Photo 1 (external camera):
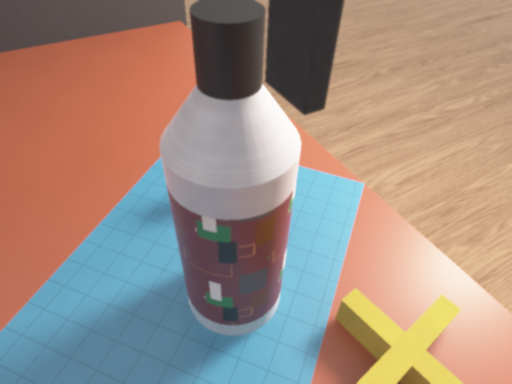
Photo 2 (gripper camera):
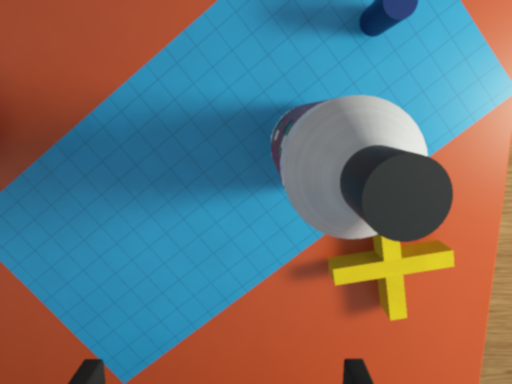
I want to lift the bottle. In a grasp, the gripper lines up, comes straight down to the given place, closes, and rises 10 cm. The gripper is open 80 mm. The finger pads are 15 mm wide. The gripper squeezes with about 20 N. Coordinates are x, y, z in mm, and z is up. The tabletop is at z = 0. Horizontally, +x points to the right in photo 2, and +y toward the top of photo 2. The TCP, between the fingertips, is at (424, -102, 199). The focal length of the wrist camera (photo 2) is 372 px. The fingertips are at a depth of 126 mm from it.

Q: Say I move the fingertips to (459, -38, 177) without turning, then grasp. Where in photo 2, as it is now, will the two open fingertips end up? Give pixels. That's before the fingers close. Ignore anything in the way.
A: (213, 182) and (433, 182)

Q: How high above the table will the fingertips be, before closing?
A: 177 mm

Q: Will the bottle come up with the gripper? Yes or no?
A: Yes

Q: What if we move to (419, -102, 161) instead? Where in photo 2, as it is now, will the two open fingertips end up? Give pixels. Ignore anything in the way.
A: (129, 320) and (312, 320)

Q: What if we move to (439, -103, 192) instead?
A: (157, 370) and (380, 369)
